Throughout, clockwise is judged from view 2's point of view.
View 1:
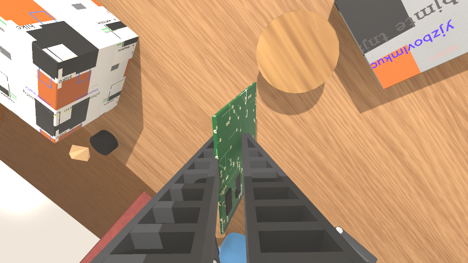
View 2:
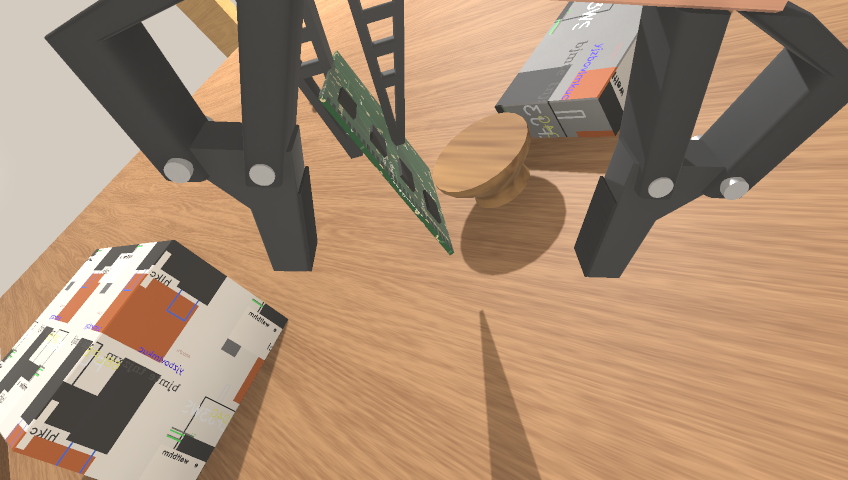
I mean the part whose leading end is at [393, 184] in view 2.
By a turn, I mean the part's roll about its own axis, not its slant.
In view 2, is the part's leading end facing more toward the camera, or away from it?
toward
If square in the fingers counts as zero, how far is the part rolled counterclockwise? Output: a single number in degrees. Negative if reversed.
21.1
